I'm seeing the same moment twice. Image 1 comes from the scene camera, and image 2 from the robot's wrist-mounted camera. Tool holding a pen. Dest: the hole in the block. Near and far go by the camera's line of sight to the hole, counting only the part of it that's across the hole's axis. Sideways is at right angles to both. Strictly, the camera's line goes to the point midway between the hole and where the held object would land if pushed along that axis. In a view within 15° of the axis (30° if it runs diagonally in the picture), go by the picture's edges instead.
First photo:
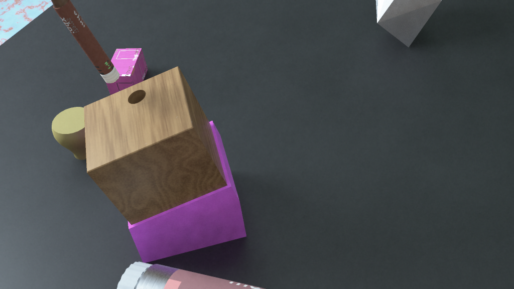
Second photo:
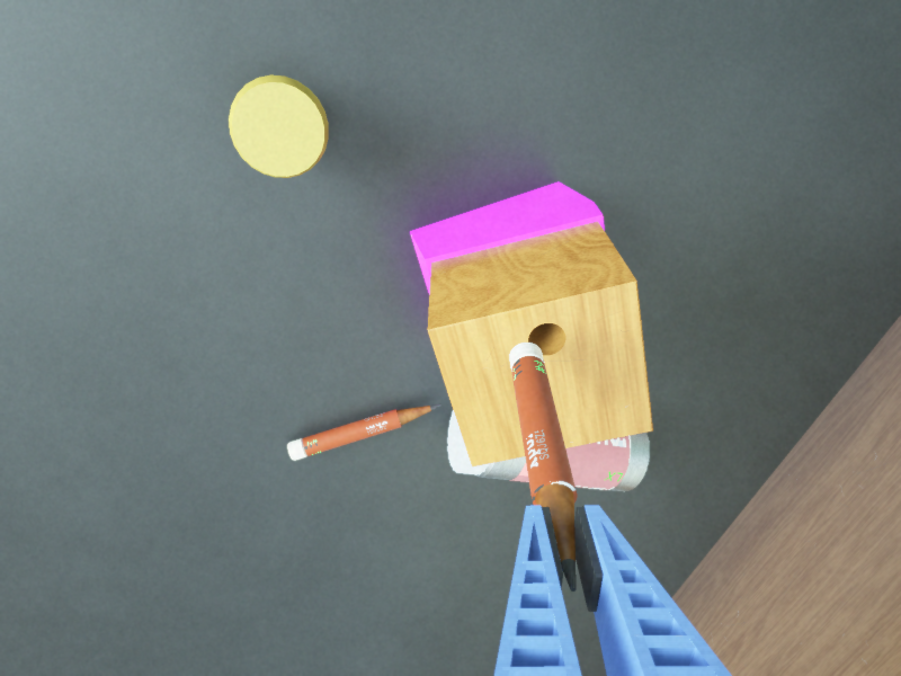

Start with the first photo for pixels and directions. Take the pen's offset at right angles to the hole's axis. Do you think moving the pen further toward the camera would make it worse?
No

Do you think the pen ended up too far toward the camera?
No

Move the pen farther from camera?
No

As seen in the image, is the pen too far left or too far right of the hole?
Too far left

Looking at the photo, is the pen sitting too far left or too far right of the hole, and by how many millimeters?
Too far left, 6.7 mm
